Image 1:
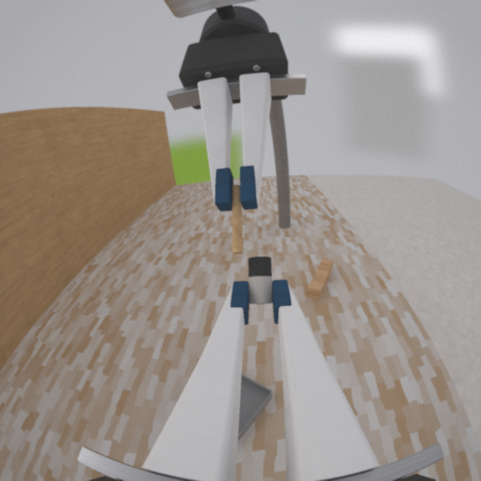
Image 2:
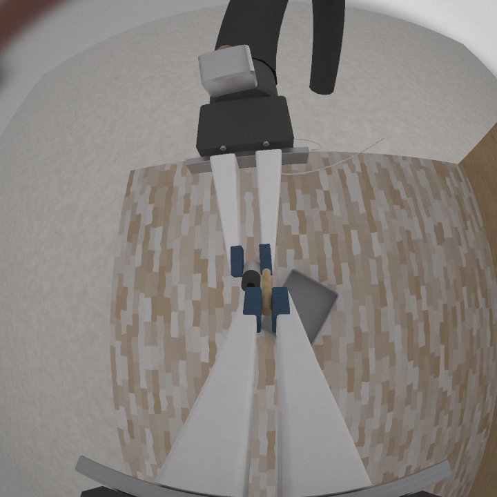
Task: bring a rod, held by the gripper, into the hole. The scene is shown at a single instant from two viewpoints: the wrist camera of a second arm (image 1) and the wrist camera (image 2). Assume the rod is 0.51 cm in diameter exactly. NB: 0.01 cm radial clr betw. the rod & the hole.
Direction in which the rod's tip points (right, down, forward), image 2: [0.06, -0.44, 0.90]
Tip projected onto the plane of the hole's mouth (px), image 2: (266, 270)
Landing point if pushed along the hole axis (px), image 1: (237, 255)
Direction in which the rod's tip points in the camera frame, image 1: [0.02, 0.97, -0.25]
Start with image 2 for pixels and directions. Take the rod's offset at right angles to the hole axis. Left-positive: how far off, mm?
-9.4 mm
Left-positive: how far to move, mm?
9.4 mm
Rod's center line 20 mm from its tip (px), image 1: (237, 214)
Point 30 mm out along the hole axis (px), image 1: (257, 206)
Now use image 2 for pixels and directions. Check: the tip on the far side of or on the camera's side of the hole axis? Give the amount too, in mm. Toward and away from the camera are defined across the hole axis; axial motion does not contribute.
11.8 mm to the camera's side
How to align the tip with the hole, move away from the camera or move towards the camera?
Away
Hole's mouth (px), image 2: (250, 286)
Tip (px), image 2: (266, 272)
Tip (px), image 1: (237, 252)
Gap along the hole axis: 1.3 mm
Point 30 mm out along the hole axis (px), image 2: (247, 318)
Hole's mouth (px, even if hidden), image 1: (259, 258)
